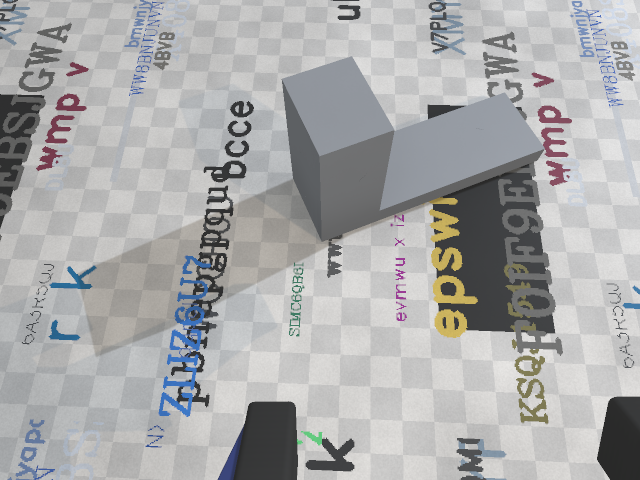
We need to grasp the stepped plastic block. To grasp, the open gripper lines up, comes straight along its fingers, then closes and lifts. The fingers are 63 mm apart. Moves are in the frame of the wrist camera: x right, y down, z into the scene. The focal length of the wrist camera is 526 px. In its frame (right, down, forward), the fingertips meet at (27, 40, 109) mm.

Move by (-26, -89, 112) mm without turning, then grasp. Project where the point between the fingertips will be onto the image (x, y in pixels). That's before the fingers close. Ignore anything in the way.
(321, 122)

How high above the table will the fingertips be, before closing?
48 mm

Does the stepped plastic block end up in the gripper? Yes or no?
Yes

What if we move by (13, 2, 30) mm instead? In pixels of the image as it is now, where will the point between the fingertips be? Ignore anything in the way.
(469, 399)

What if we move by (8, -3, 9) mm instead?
(472, 404)

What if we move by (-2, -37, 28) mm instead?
(415, 249)
